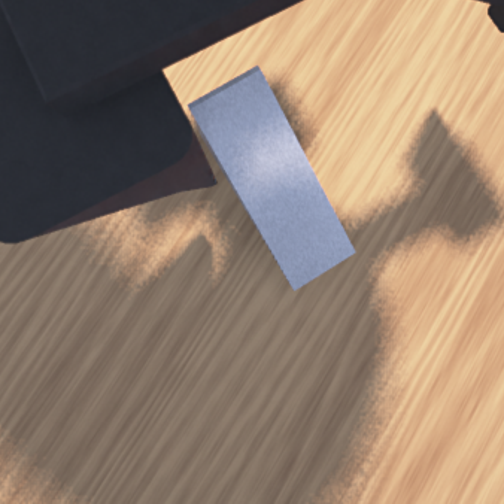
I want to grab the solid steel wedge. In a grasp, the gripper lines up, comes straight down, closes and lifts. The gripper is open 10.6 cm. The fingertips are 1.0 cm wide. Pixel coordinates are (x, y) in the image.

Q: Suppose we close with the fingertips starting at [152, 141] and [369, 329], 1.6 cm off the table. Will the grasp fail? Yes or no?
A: Yes
